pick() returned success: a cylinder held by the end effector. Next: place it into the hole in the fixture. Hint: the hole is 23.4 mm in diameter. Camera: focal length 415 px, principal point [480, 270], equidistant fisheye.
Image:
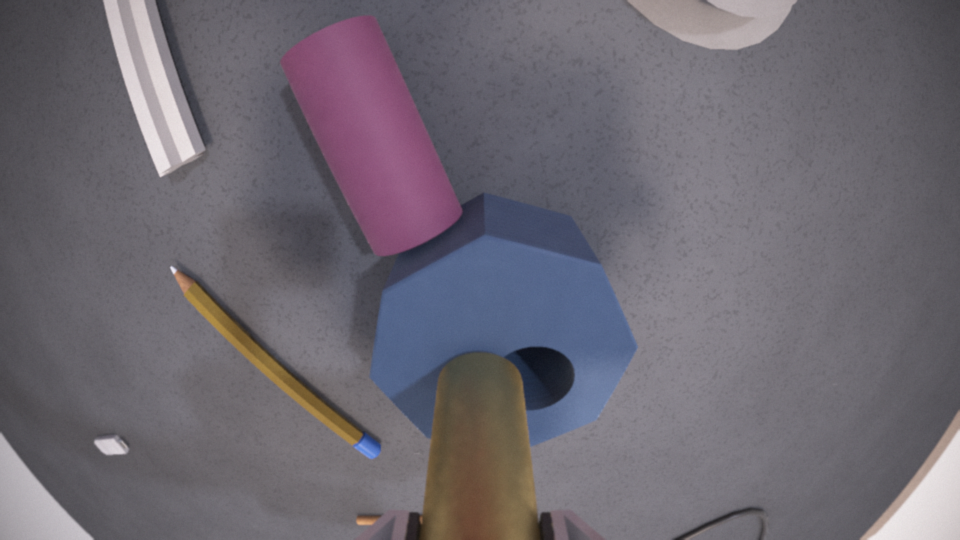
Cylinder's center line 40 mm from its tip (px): [479, 514]
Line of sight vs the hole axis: 41.6°
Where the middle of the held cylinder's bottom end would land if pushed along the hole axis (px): [479, 382]
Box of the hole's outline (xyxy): [489, 346, 574, 410]
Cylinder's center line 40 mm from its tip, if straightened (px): [479, 514]
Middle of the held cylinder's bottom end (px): [479, 385]
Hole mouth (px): [532, 380]
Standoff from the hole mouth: 1.5 mm
